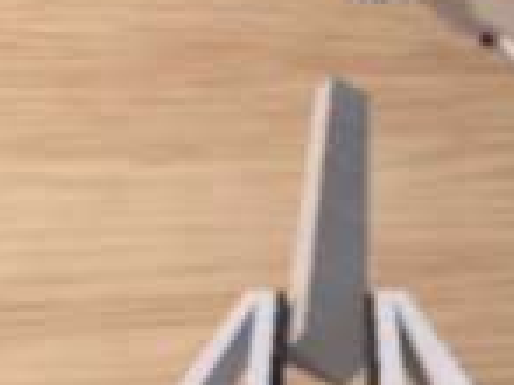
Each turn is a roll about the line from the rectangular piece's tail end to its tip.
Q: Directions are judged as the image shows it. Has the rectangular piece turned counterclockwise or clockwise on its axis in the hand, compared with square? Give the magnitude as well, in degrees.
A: clockwise, 31°

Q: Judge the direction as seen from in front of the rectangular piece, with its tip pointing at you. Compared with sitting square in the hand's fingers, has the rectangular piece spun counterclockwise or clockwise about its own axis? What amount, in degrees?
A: counterclockwise, 31°

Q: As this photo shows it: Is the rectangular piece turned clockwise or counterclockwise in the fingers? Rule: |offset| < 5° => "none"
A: clockwise

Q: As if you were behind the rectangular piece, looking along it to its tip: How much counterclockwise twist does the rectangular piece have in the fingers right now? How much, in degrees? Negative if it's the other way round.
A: -31
